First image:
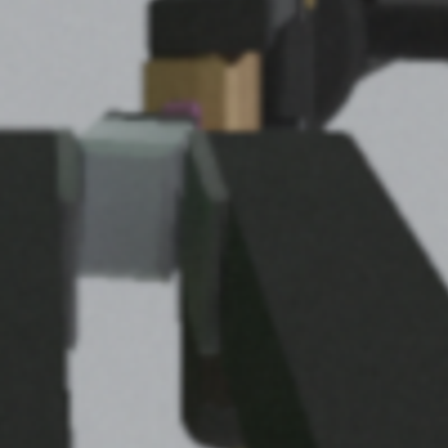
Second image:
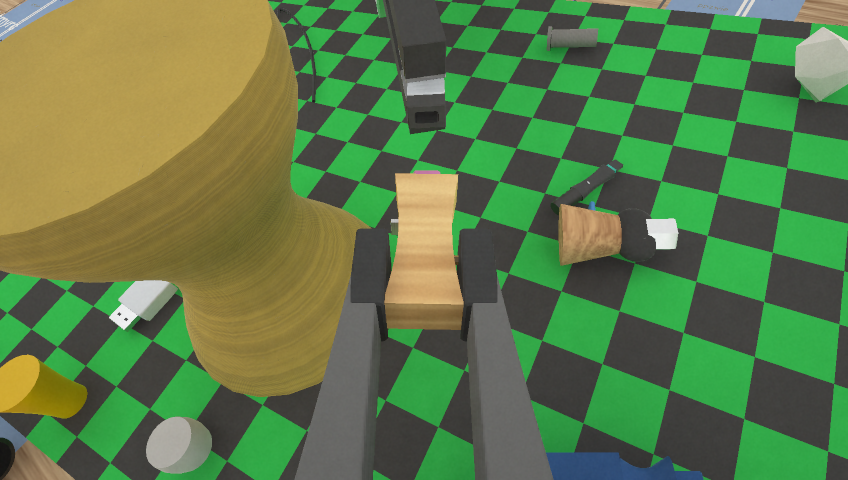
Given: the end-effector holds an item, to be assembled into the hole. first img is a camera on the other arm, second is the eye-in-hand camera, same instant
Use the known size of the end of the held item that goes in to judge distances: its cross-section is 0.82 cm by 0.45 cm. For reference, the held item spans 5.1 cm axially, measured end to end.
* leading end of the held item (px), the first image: (177, 138)
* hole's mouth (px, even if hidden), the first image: (150, 174)
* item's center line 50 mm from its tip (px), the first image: (221, 102)
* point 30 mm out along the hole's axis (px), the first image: (177, 137)
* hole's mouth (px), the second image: (426, 117)
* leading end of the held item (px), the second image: (426, 175)
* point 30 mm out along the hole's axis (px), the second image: (427, 175)
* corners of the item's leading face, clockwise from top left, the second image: (414, 170), (439, 170), (439, 181), (414, 180)
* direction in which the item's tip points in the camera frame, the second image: [0.02, -0.74, 0.67]
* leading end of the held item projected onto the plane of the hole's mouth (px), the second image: (426, 117)
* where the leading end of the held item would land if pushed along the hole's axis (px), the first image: (150, 174)
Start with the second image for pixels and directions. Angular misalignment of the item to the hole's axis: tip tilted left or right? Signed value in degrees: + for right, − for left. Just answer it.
1
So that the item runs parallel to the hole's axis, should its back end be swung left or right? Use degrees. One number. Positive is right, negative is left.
1
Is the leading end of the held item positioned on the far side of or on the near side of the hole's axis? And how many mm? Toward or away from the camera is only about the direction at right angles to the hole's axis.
0.0 mm
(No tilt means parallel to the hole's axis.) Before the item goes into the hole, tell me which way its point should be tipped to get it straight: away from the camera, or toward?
Toward
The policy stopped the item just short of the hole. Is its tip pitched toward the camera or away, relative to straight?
Its tip is pitched away from the camera.
